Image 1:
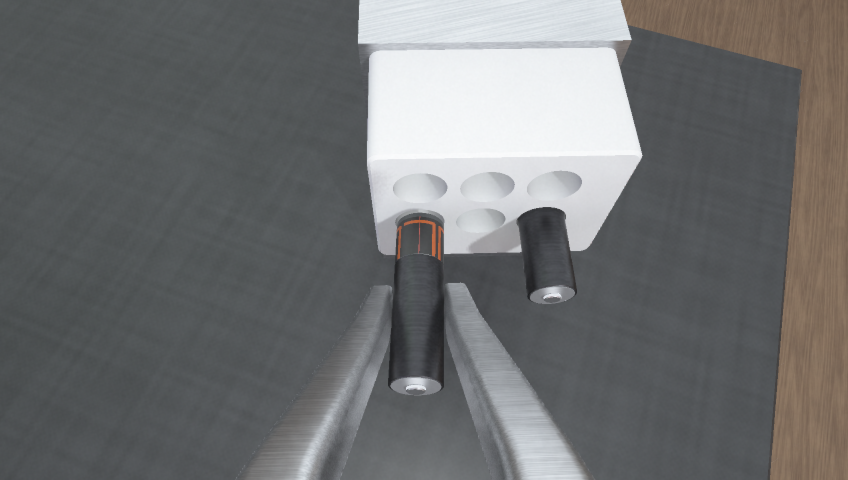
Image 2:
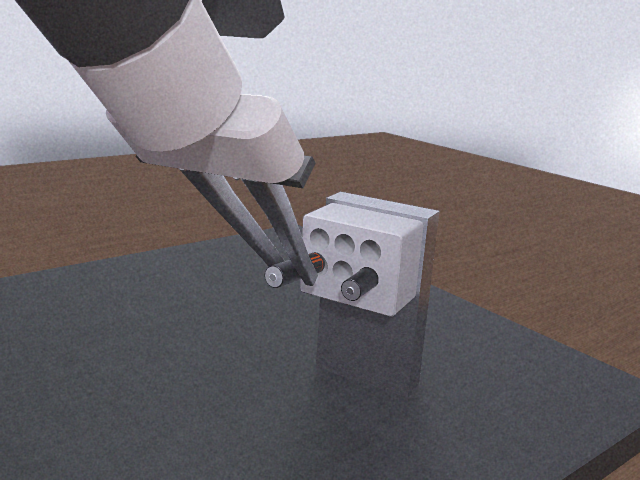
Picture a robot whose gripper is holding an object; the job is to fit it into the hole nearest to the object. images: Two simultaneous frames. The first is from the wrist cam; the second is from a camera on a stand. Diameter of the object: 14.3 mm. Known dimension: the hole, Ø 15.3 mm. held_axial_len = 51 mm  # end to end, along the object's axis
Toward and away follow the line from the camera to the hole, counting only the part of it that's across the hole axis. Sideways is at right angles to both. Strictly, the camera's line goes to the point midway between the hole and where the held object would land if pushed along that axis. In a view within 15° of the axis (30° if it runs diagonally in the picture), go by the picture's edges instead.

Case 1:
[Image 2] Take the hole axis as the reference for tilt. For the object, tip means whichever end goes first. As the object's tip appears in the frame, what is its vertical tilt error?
Tip tilted down
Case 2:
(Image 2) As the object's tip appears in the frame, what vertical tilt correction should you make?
Tip tilted up
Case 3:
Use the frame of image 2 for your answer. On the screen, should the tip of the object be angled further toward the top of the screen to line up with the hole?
Yes
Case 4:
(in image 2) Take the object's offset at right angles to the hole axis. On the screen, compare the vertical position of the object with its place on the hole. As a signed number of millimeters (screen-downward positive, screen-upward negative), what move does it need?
+2.3 mm
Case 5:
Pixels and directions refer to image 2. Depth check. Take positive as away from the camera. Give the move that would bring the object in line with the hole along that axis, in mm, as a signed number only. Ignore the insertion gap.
+2.0
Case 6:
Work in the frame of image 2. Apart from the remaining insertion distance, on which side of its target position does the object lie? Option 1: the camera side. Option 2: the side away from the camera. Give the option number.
1
